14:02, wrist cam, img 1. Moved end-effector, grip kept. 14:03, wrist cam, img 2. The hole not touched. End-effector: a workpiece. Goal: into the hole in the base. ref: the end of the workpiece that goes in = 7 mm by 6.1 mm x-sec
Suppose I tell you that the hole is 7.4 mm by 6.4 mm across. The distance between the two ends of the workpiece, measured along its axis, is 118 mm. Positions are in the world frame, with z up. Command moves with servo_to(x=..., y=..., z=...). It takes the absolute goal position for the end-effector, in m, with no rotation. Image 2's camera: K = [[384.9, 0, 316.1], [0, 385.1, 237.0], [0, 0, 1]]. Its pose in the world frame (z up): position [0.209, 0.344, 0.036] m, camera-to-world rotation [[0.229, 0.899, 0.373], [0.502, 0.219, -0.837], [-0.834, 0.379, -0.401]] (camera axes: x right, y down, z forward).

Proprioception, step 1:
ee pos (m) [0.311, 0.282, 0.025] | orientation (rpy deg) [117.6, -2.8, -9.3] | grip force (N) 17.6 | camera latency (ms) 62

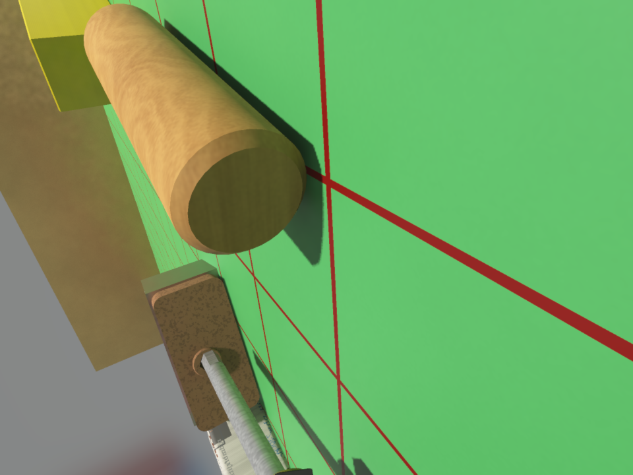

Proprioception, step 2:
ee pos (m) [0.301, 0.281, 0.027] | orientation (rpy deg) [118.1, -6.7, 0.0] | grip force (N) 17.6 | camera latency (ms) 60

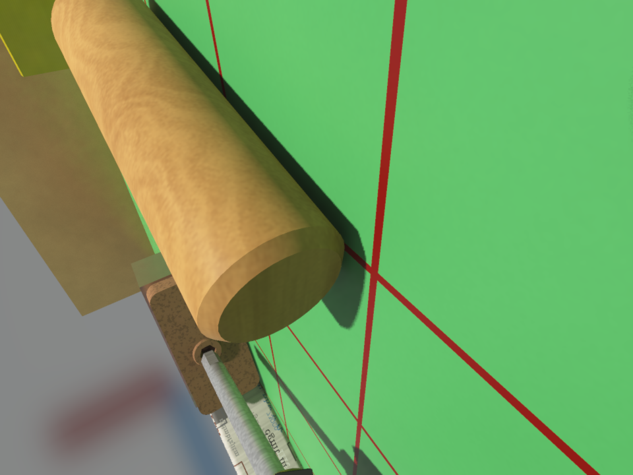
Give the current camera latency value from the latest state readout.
60 ms
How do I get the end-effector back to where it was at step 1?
servo_to(x=0.311, y=0.282, z=0.025)
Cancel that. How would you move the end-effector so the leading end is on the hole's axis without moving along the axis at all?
servo_to(x=0.305, y=0.281, z=0.026)
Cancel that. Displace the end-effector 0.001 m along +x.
servo_to(x=0.302, y=0.281, z=0.027)
